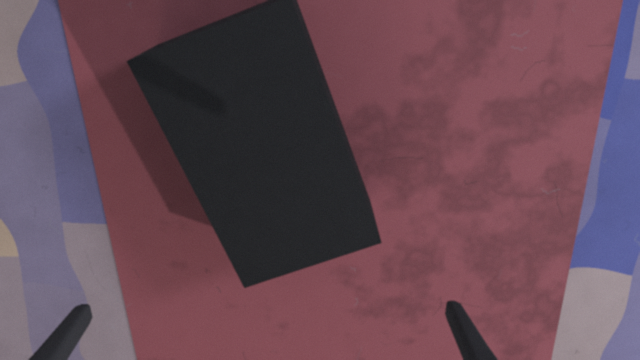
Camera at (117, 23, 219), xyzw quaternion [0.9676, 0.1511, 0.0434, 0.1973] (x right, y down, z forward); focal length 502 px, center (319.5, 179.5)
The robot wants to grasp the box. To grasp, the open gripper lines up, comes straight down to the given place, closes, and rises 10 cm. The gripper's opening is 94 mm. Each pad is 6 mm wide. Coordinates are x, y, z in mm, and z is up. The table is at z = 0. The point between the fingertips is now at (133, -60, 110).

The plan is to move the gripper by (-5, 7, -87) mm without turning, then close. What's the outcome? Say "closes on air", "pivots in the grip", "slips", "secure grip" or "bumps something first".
secure grip

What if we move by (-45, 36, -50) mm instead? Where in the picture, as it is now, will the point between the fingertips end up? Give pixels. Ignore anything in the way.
(174, 89)

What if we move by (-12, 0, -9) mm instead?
(229, 279)

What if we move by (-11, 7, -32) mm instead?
(249, 218)

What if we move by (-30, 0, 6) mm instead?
(152, 296)

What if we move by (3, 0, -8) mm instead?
(280, 294)
